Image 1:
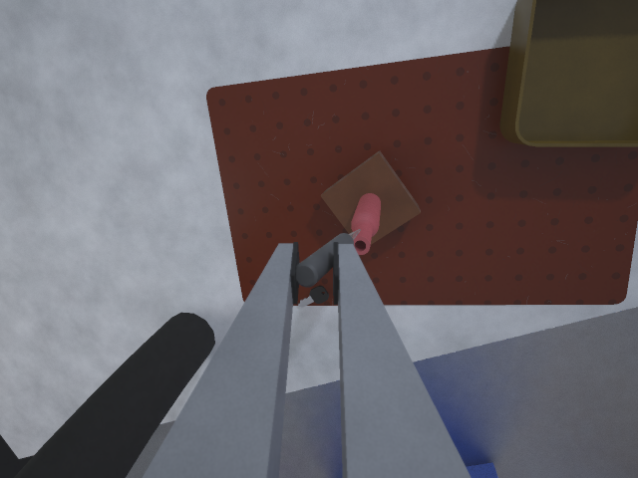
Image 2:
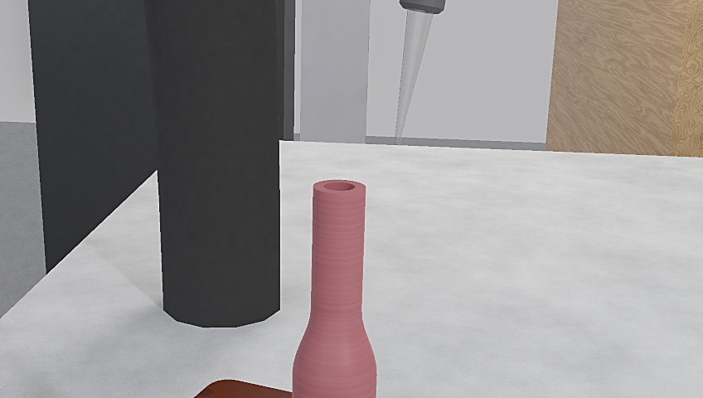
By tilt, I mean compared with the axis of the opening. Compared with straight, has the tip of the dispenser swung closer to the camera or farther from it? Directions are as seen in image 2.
closer

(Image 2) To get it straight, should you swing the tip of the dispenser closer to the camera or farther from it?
farther

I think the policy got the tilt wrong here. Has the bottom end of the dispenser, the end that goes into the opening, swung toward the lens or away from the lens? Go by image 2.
toward

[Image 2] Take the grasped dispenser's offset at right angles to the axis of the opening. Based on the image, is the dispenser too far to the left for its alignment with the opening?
No

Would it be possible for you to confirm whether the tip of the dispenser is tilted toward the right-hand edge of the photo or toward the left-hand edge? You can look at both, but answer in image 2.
It is tilted toward the left-hand edge.

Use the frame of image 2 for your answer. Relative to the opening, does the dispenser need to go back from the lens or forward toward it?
Back from the lens, 6.5 mm.
